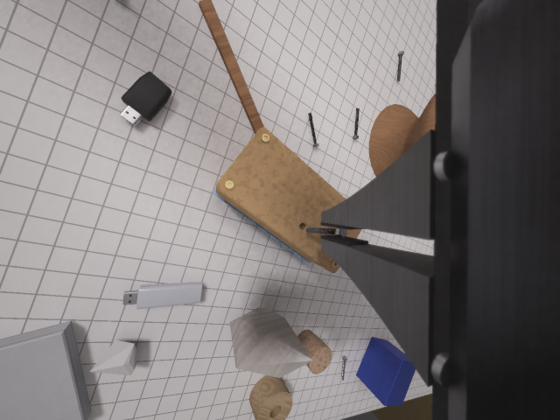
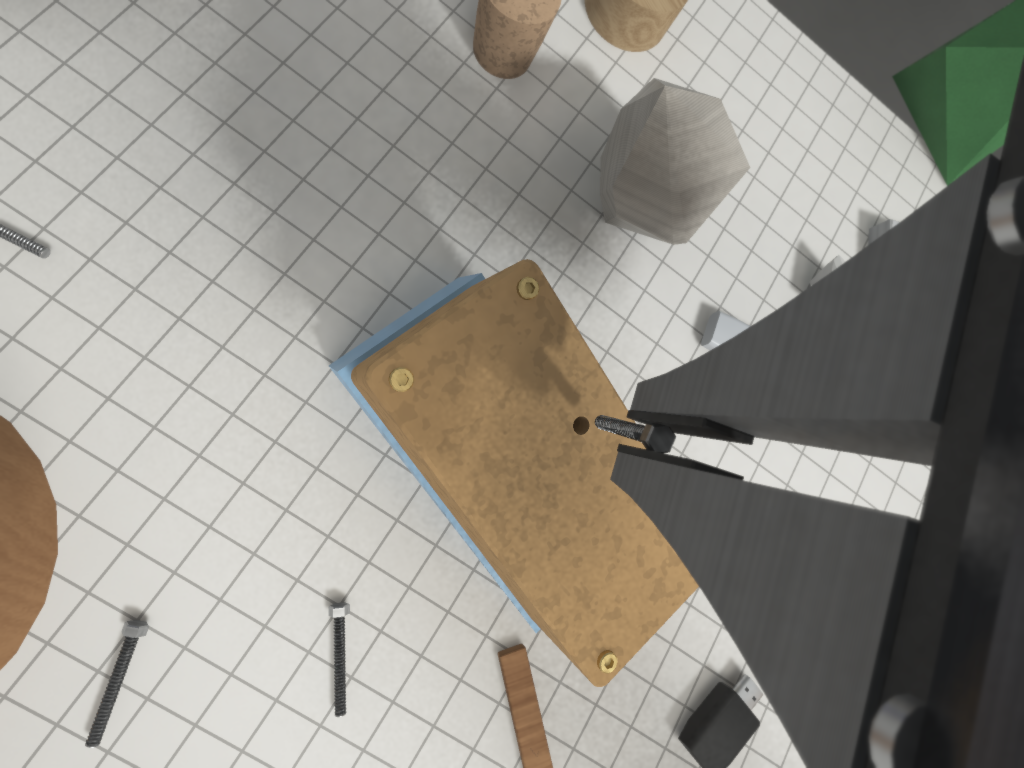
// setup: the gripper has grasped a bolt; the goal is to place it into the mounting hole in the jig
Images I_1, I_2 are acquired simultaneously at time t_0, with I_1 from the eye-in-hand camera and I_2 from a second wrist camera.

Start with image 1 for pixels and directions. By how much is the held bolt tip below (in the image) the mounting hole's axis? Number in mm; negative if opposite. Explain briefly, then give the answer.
Tip at (307, 230), mounting hole at (302, 226)
Gap along the axis ≈ 7.3 mm
Pushed straight in, it lands at (302, 228)
Its miss has a component of 2.6 px toward the bottom of the picture
Scale that way ≈ 1.71 px/mm
Offset = 2.6 / 1.71 = 1.5 mm
=> 1.5
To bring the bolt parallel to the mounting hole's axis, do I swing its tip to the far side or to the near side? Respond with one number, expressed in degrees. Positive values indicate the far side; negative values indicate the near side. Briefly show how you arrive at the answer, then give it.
Tip at (307, 230)
20 mm back along its center line: (333, 231)
If it were straight, that would be at (327, 234)
The difference has a component of 5.4 px to the far side
At about 1.9 px/mm, that's 5.4 / 1.9 = 2.8 mm
Its back end leans asin(2.8 / 20) = 8° that way, so its tip points to the near side
=> 8
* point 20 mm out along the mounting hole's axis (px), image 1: (319, 229)
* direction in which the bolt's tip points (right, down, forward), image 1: [-0.46, 0.06, 0.89]
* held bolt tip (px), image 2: (601, 421)
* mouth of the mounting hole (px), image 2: (581, 425)
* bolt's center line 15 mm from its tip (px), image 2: (631, 430)
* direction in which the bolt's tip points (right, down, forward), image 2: [-0.20, -0.03, 0.98]
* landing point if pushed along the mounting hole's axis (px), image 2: (583, 419)
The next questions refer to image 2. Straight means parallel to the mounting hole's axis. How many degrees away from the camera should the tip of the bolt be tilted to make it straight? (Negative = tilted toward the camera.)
-10°
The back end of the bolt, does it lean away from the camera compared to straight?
No
